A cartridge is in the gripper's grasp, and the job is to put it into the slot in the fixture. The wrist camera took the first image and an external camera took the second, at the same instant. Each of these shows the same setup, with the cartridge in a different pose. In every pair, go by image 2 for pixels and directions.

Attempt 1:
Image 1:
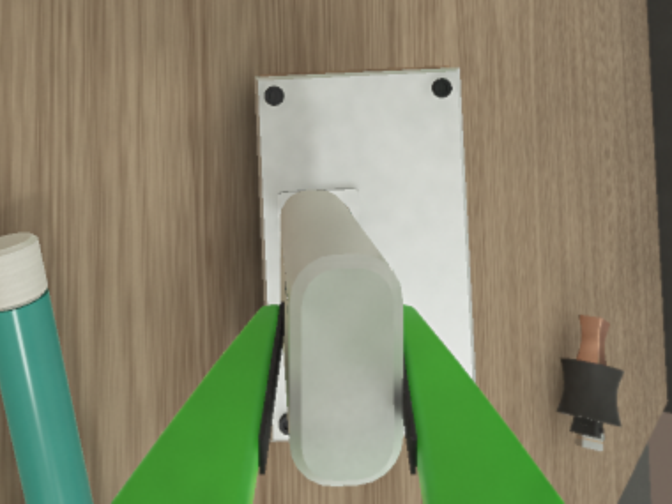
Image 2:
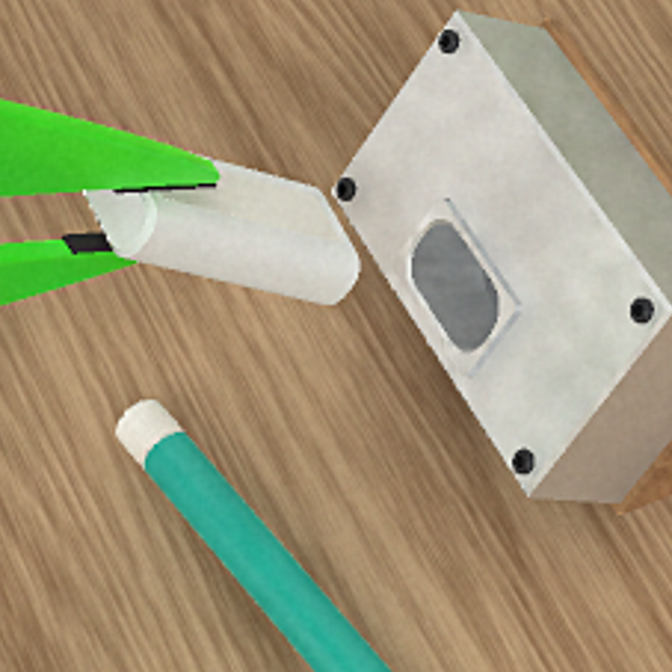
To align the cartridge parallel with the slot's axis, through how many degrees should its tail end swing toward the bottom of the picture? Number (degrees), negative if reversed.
+5
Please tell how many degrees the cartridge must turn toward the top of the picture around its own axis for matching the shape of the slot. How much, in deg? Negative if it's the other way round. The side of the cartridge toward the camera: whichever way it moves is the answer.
+3
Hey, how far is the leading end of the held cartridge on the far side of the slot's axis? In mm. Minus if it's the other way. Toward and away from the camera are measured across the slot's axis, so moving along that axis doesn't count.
+7
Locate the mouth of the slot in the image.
(452, 286)
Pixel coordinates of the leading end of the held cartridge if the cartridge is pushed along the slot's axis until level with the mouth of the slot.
(433, 261)

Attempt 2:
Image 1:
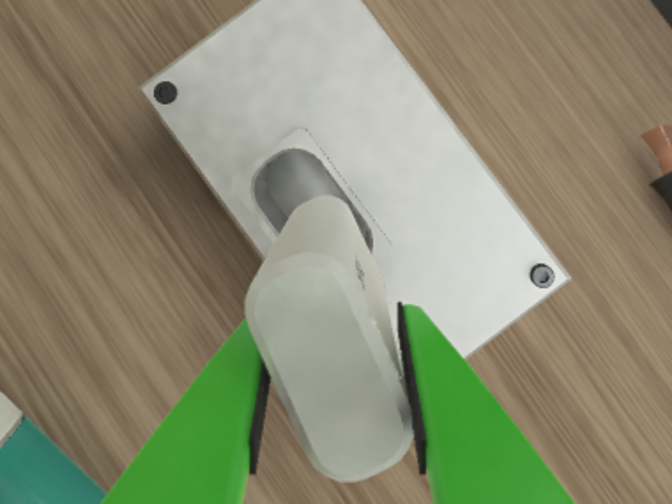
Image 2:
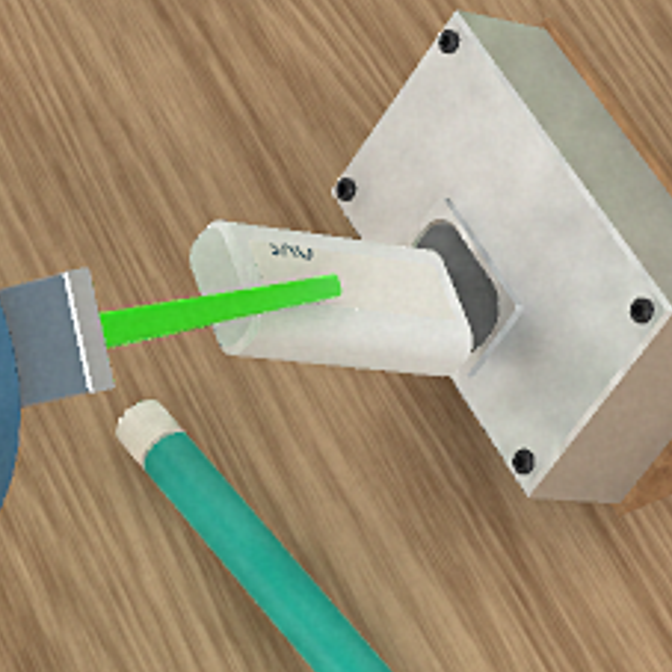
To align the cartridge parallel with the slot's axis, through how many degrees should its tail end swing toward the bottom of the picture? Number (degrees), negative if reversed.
0
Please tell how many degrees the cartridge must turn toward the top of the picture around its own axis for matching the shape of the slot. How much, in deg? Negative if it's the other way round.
+12
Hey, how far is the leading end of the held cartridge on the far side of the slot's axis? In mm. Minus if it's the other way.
-8
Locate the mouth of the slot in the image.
(452, 286)
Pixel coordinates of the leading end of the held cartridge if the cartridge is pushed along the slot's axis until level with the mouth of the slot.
(473, 317)
